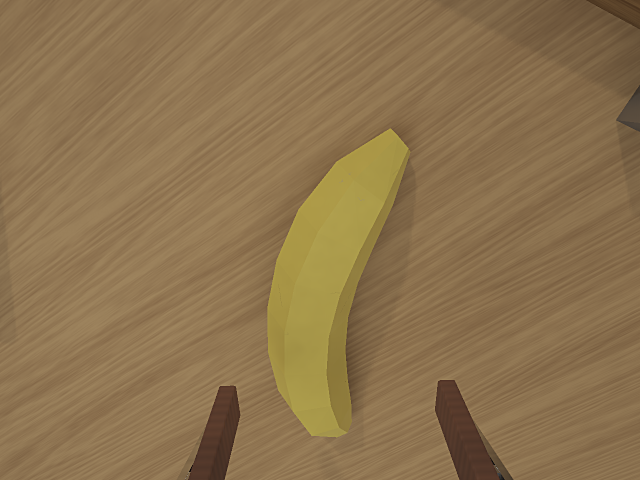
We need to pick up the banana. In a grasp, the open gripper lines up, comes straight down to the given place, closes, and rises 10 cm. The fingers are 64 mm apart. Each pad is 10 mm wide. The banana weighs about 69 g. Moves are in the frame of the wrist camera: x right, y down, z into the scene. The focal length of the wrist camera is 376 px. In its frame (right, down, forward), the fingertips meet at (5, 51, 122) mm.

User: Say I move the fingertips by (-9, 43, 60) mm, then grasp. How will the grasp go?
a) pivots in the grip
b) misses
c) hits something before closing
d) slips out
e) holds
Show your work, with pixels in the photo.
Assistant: Open fingertips: (247, 436) and (378, 432)
Their height above the table: 8 mm
Way in: clear.
The fingers overlap it by 6 mm from their tips.
They meet a corner or a slope.
That's too steep for friction to hold.
Answer: d
